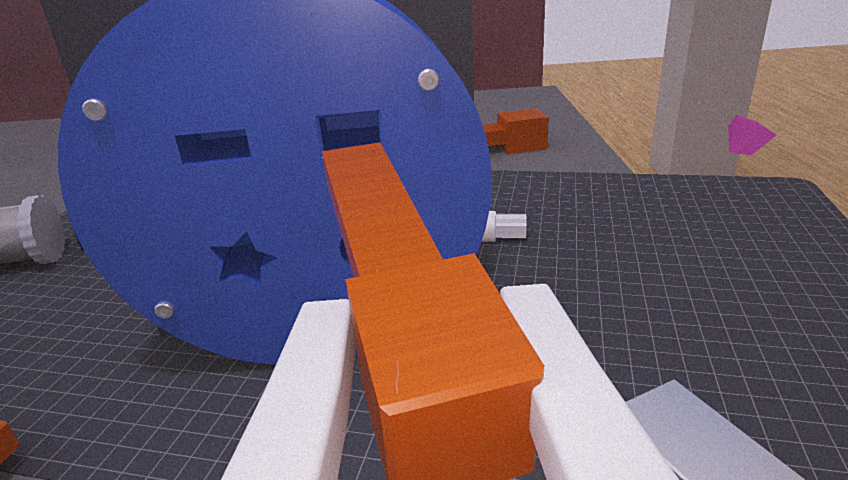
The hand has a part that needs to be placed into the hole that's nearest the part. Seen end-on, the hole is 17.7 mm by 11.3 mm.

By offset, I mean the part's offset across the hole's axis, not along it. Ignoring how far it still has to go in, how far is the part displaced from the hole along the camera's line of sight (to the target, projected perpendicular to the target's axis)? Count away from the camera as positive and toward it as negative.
+4 mm
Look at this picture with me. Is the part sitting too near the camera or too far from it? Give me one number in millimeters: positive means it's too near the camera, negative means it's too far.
-4 mm
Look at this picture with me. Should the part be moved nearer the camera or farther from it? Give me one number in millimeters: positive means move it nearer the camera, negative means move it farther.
+4 mm
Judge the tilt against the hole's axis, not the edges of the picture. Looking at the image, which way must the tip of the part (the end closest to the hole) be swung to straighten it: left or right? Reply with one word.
right
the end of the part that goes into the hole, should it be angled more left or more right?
right
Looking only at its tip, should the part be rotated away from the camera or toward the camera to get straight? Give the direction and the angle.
Away from the camera, 3.6°
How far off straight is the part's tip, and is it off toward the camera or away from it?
3.6°, toward the camera
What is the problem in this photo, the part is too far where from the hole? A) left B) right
B
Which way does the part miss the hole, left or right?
right
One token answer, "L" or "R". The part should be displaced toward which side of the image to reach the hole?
L
